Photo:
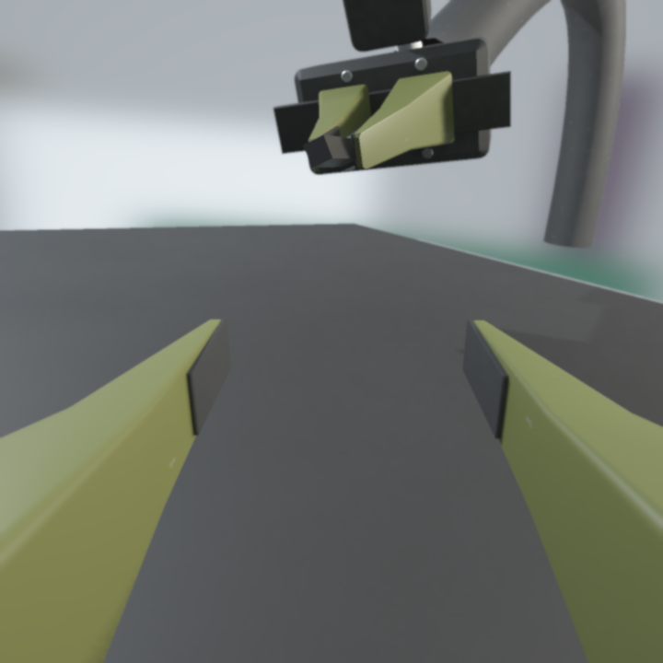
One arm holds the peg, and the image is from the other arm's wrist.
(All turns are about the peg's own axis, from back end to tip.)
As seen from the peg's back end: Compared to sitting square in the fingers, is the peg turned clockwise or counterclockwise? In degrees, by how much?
17 degrees clockwise
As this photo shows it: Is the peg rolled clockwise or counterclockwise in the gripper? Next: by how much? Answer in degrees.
17 degrees counterclockwise
